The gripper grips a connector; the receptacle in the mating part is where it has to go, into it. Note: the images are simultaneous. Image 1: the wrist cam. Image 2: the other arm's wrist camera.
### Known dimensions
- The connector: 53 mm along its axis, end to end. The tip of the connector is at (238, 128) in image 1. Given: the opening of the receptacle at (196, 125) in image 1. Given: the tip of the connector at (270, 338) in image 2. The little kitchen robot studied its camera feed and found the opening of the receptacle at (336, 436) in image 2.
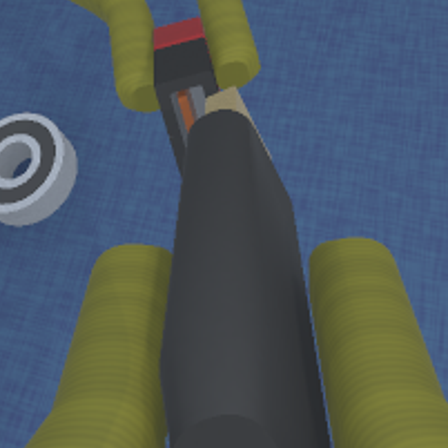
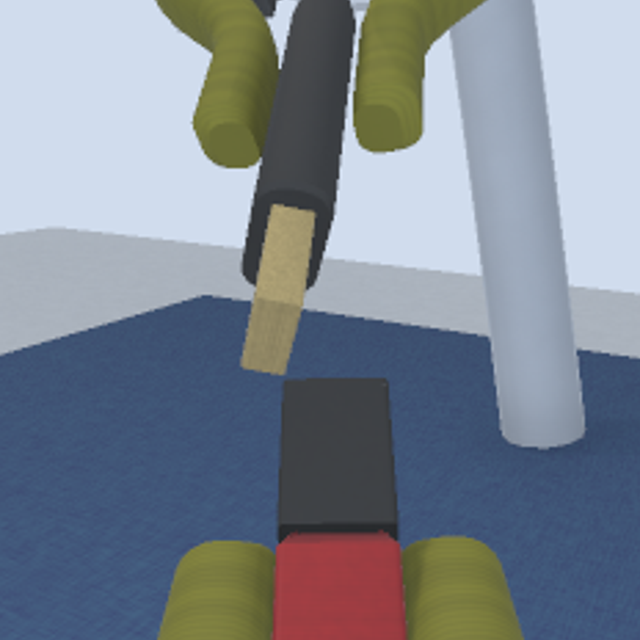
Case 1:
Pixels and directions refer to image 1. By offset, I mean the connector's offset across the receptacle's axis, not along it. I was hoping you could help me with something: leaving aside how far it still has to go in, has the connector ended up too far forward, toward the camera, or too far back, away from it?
forward
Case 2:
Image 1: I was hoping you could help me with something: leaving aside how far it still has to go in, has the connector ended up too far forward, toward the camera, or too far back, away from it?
forward
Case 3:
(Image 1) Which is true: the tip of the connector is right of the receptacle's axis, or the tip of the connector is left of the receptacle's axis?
right
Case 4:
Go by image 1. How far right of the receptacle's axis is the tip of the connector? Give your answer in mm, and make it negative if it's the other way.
+5.9
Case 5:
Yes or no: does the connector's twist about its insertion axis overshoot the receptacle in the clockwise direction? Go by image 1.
No
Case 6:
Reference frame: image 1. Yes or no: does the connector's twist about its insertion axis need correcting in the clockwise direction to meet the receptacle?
Yes
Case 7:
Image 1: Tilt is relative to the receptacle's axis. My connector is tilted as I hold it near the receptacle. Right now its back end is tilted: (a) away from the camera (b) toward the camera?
b
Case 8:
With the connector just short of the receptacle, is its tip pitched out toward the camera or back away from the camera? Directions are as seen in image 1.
Back away from the camera
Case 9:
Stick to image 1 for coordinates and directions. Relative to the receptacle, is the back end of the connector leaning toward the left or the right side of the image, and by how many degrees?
Toward the left side, 6 degrees
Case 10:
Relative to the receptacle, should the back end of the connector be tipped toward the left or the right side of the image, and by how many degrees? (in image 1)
Toward the right side, 6 degrees
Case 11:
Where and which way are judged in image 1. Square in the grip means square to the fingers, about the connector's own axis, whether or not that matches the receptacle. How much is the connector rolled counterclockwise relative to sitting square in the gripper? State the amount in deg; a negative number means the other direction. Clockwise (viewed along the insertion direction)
+23
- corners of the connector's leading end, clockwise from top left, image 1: (205, 97), (234, 84), (271, 158), (242, 170)
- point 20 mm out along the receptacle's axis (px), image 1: (207, 207)
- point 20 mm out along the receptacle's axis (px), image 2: (333, 277)
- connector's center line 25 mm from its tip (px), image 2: (299, 162)
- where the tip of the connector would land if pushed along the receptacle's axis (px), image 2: (265, 417)
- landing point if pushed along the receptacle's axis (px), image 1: (231, 97)
